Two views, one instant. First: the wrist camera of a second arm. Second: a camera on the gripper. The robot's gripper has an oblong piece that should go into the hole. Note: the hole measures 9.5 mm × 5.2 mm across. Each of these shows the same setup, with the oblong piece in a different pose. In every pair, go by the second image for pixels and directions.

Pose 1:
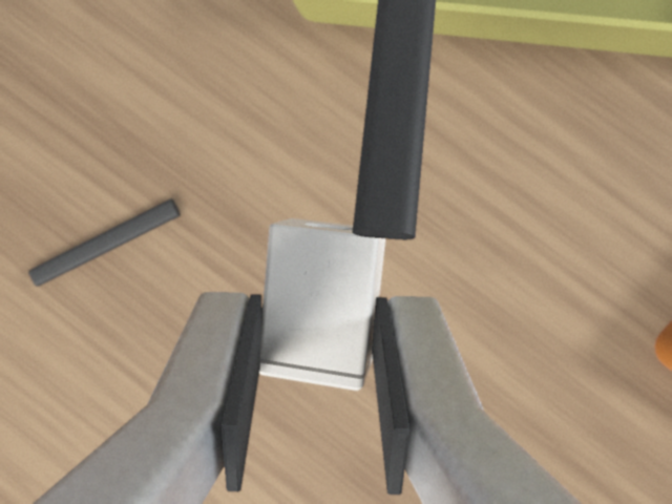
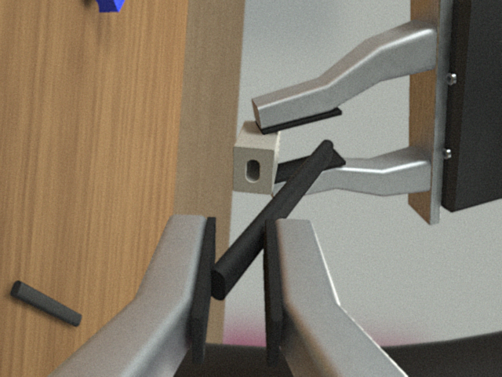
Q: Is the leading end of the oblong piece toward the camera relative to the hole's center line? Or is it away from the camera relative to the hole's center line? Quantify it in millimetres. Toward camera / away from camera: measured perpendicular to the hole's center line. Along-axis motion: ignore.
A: toward, 14.1 mm
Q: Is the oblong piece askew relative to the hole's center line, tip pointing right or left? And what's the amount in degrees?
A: right, 19 degrees
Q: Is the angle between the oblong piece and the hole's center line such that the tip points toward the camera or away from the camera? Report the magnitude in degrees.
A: toward, 3 degrees
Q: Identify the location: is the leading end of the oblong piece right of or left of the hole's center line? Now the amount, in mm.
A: right, 26.2 mm
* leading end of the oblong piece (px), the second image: (326, 150)
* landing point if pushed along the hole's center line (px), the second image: (326, 148)
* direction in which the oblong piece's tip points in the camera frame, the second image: [0.47, -0.44, 0.76]

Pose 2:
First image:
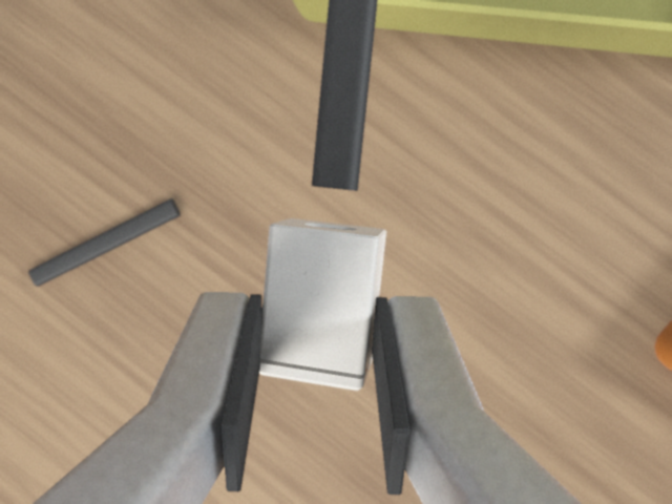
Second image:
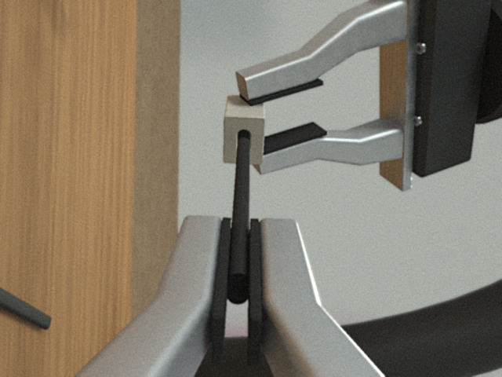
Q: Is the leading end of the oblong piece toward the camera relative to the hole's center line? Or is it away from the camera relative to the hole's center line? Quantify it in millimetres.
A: 0.0 mm
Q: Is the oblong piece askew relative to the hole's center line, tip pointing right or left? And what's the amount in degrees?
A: 0 degrees
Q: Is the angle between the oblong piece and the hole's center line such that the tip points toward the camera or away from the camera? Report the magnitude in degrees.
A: 0 degrees
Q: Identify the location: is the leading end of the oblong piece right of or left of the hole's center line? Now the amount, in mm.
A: 0.0 mm
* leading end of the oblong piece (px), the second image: (243, 148)
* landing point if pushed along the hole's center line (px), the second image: (243, 141)
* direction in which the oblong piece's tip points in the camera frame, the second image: [0.01, -0.46, 0.89]
